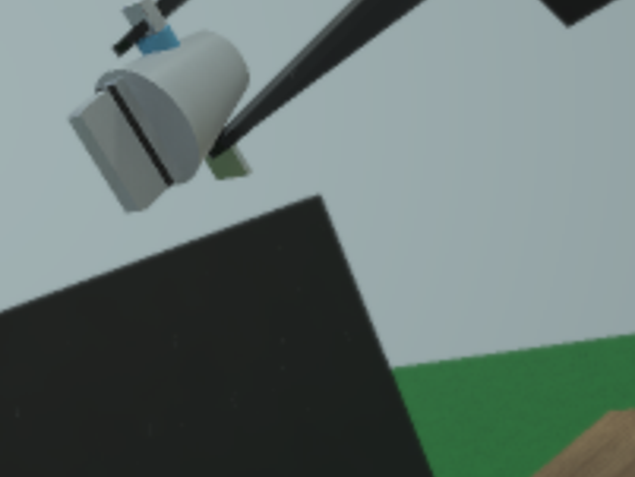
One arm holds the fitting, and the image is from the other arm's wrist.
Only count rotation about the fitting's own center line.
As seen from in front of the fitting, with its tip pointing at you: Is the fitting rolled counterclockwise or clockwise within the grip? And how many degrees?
16° clockwise
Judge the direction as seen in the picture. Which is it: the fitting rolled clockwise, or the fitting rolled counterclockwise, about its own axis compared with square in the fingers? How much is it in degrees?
16° clockwise
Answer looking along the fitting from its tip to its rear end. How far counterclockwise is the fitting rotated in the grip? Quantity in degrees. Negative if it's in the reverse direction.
-16
